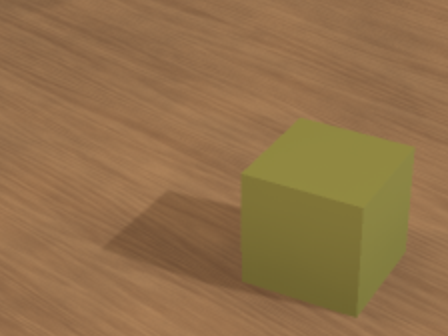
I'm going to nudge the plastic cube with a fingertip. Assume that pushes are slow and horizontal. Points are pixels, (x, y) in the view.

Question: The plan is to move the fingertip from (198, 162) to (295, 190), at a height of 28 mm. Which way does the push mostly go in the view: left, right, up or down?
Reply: right

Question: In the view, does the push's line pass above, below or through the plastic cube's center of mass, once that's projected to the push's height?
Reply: Through it

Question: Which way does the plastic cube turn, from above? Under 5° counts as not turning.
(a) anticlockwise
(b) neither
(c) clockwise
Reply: b
